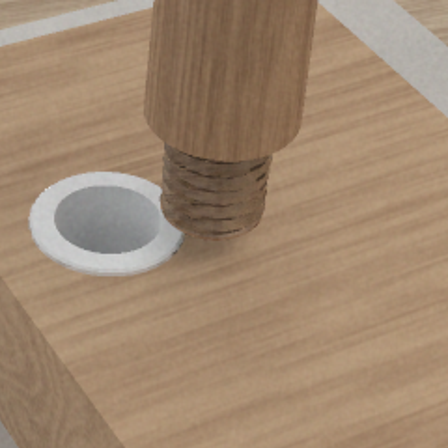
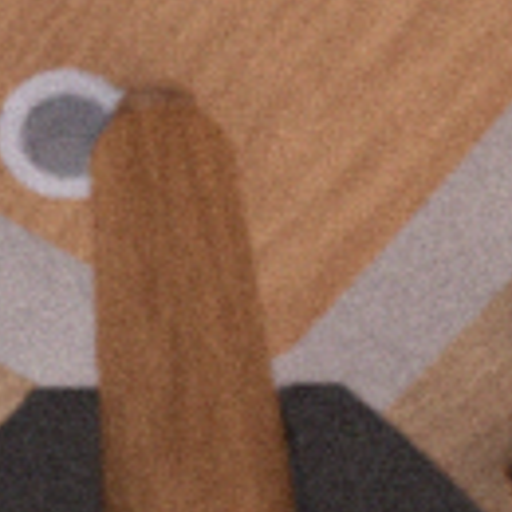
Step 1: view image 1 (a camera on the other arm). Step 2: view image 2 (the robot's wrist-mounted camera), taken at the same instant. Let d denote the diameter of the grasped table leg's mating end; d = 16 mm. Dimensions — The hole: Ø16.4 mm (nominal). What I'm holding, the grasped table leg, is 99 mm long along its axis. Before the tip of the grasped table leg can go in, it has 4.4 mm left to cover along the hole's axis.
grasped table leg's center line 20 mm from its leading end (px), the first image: [224, 95]
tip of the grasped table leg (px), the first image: [211, 209]
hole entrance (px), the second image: [68, 136]
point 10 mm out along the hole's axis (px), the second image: [67, 164]
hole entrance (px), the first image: [107, 218]
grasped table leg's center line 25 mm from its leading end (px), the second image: [165, 196]
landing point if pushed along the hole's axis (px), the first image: [208, 231]
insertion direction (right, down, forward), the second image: [-0.01, -0.43, 0.90]
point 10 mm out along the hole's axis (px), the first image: [110, 165]
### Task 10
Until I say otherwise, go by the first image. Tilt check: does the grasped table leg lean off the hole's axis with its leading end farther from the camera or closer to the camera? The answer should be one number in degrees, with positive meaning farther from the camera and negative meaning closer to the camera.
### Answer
0
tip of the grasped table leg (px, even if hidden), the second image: [157, 121]
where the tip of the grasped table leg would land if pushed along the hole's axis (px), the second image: [155, 110]
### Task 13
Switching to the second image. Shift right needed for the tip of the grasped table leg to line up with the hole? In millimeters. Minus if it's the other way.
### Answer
-14.9
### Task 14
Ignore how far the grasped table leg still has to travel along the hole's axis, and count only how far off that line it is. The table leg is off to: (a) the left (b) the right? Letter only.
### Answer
b
